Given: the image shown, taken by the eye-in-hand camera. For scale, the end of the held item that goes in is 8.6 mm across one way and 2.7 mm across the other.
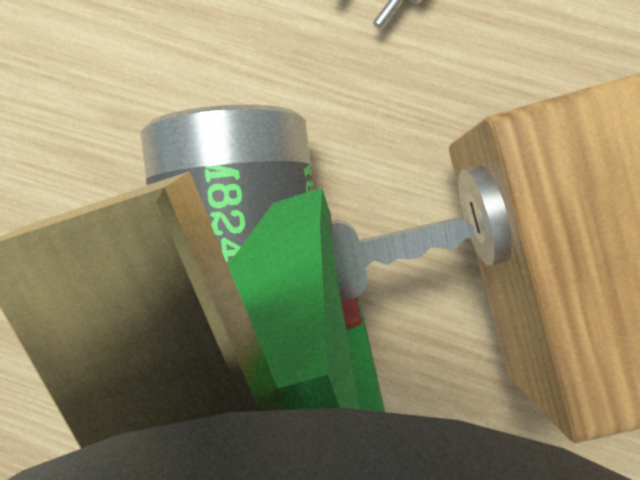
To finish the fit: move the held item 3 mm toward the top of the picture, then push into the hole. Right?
No. Swing the held item's rear end 2° toward the bottom of the picture, pivoting on its tip. Roll it 15° anticlockwise, as seen from its rear end. Then make that move, and guide it straight in.
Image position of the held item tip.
[473, 229]
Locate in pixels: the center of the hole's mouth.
[475, 217]
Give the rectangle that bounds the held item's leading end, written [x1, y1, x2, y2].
[471, 224, 475, 235]
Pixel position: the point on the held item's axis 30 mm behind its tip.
[367, 254]
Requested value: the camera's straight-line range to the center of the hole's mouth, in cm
14.1 cm
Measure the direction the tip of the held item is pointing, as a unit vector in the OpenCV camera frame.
[0.97, -0.23, -0.07]
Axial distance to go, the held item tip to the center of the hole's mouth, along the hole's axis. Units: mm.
1 mm
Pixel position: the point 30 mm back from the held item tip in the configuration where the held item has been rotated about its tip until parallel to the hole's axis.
[368, 258]
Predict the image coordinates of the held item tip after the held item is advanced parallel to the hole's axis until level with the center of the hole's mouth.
[478, 228]
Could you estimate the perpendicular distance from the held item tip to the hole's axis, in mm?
3 mm
